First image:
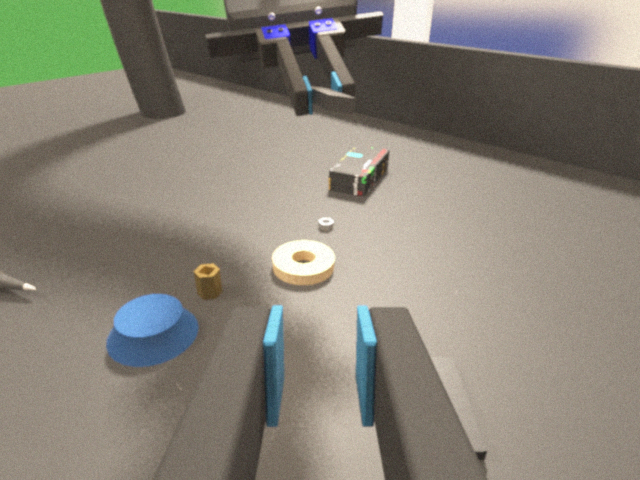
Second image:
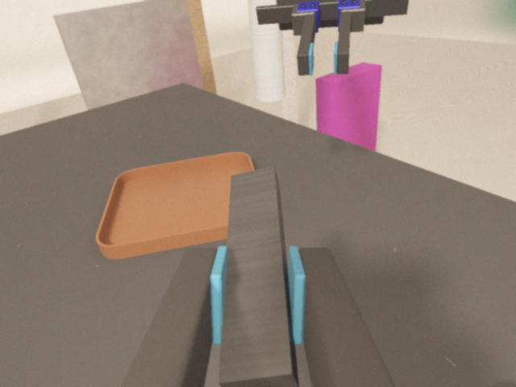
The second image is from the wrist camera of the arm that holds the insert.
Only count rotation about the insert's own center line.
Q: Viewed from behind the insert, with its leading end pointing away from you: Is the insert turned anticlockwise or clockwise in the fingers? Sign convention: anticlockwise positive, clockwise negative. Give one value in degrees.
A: 15
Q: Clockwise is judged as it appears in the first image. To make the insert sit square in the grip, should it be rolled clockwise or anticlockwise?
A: Anticlockwise
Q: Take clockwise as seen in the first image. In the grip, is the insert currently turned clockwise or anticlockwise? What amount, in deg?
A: 15 deg clockwise
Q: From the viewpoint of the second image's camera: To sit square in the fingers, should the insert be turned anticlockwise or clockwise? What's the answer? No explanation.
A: Clockwise
